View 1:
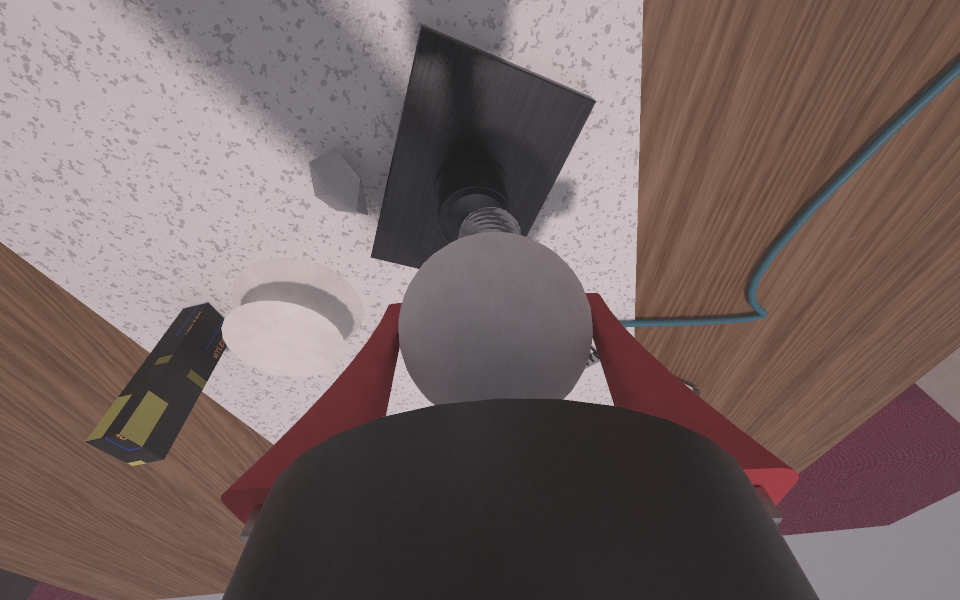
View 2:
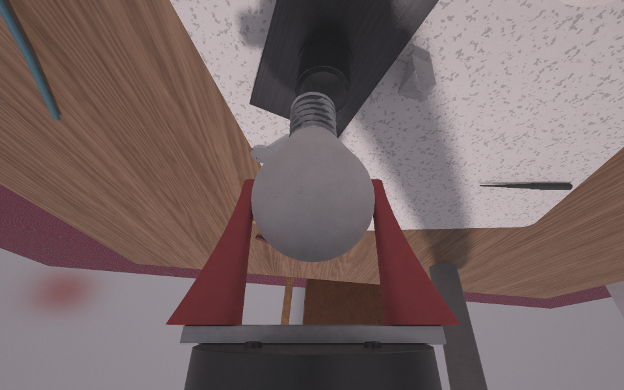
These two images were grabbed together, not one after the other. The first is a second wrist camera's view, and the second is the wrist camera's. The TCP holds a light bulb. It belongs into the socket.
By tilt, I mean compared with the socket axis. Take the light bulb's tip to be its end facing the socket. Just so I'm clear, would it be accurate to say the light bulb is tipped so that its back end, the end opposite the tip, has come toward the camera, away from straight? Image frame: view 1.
Yes

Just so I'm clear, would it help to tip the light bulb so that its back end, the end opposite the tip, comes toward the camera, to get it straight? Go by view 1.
No

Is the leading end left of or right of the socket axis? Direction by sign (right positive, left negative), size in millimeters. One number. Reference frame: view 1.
5.0

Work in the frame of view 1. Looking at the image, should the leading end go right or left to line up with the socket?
Left

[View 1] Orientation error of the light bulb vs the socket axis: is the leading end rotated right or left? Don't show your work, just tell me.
Right

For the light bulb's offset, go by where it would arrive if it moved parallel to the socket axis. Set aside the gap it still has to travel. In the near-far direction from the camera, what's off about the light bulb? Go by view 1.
It's too near the camera.

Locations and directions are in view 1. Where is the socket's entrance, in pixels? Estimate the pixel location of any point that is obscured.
(475, 222)

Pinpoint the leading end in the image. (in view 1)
(489, 234)

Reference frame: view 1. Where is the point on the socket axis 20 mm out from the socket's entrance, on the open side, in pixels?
(479, 247)

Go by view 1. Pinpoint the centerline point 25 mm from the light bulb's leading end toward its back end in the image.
(491, 266)

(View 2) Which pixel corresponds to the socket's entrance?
(322, 93)

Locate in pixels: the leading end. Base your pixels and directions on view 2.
(313, 109)

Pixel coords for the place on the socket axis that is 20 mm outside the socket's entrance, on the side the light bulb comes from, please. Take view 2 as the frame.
(321, 115)

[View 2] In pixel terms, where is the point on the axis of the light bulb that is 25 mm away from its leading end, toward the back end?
(313, 143)

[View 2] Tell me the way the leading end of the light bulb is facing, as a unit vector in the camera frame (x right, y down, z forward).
[0.00, -0.88, 0.48]

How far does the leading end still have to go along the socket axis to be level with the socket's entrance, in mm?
13.3 mm

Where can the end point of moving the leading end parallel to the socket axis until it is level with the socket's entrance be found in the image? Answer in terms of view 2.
(314, 95)

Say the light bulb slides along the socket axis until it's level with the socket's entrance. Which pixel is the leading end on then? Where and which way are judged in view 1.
(486, 218)
